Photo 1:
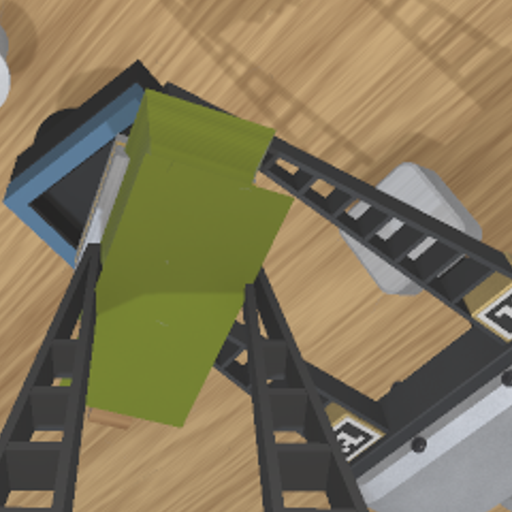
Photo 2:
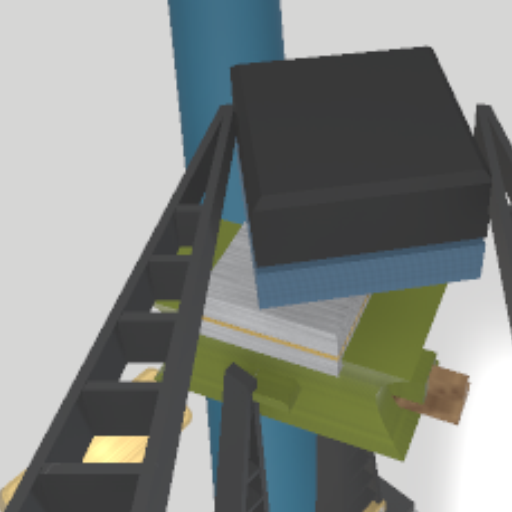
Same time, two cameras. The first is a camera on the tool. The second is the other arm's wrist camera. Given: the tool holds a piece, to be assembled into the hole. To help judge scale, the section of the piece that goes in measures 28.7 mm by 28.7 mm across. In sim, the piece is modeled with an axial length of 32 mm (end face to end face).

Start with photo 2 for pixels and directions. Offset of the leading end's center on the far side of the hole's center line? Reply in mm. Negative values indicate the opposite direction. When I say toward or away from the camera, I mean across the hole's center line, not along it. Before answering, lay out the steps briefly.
Photo 2: leading end at (294, 262), hole at (350, 215)
Photo 1: leading end at (163, 210), hole at (126, 212)
Let g be the gap along the axis, d the offset away from photo 2's camera, and s the offset to the right in photo 2
s ≈ -10.6 mm
In photo 2 it looks 9.2 mm out along the axis: 0.71 g - 0.7 d - 0.03 s = 9.2
In photo 1 it looks 7.6 mm across the axis (right is positive): -0.81 d - 0.58 s = 7.6
Solving: g = 10.7 mm, d = -1.8 mm
So: -1.8
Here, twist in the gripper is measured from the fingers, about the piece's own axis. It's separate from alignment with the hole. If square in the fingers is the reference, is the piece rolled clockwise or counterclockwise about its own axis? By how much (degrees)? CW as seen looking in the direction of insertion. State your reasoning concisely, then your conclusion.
Across its leading end, its midline runs from (229, 244) to (361, 281)
Square in the fingers, that would run from (242, 230) to (350, 296)
So it's rolled about 19° clockwise
So: clockwise, 19°
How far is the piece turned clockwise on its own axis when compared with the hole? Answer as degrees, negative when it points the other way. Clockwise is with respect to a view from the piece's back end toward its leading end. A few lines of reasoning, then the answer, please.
Across its leading end, its midline runs from (229, 244) to (361, 281)
Matched to the hole, that would run from (222, 271) to (364, 253)
So it's rolled about 31° counterclockwise
So: -31
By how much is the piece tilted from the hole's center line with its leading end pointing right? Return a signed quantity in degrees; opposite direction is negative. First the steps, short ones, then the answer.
Leading end at (294, 262)
30 mm back along its center line: (298, 363)
If it were straight, that would be at (297, 360)
The difference has a component of 0.6 px right
At about 4.76 px/mm, that's 0.6 / 4.76 = 0.1 mm
Its back end leans asin(0.1 / 30) = 0° that way
So: 0
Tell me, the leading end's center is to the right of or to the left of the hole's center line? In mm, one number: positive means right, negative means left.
-10.6
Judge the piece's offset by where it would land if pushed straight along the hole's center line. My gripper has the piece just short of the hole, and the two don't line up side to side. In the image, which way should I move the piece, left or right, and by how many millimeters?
Right, 10.6 mm
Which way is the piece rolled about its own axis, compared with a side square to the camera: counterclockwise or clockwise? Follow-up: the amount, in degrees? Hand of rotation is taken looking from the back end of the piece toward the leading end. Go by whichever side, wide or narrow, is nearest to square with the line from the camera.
counterclockwise, 25°
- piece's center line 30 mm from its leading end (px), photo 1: (165, 297)
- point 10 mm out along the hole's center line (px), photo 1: (124, 236)
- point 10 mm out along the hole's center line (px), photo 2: (349, 252)
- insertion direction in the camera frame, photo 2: [0.02, -0.78, -0.62]
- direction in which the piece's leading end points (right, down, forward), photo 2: [0.01, -0.80, -0.60]
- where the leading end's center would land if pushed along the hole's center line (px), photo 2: (293, 222)
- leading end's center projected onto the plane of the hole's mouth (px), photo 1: (163, 185)
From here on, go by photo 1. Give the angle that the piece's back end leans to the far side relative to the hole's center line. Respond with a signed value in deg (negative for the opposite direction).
+1
